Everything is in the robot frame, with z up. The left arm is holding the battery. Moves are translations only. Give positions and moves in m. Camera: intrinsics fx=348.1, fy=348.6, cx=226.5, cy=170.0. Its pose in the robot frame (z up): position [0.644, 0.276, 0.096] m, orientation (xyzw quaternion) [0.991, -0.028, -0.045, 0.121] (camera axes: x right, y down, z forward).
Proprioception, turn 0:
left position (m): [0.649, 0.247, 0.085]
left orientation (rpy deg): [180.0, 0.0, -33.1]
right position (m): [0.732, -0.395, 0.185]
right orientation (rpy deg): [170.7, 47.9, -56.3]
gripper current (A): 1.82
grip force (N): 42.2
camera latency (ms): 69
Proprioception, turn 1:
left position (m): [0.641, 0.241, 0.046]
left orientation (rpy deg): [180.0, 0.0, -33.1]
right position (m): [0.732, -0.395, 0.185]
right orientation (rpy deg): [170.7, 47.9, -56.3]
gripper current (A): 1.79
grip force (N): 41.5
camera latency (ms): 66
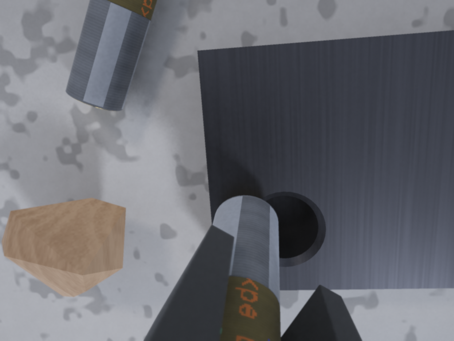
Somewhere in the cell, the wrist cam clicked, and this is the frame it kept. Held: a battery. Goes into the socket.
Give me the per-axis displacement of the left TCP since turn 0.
[-0.008, -0.006, -0.039]
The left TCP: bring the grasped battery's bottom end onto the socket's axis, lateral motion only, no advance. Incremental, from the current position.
[0.009, -0.004, 0.000]
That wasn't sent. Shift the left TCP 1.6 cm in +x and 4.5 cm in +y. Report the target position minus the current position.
[0.016, 0.045, 0.000]
